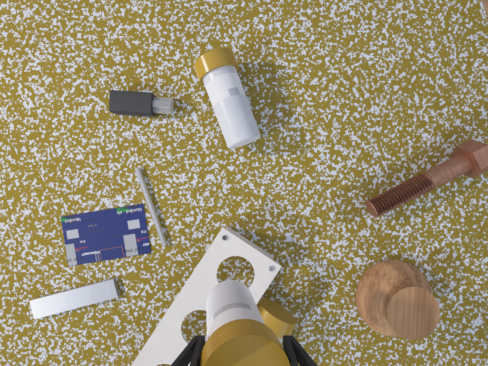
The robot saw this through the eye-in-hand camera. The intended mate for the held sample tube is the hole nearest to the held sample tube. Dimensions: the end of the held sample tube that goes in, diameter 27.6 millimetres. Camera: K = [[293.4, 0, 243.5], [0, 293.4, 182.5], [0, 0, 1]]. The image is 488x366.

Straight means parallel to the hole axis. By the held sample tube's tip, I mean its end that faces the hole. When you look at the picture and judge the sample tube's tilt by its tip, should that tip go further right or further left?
The tip should go further right.
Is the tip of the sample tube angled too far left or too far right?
Too far left
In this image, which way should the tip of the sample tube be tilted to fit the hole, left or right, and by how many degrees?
Right, 8 degrees
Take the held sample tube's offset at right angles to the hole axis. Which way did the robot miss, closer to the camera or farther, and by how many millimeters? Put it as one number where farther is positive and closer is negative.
+2.7 mm
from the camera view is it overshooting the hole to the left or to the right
to the left
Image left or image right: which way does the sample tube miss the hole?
Image left
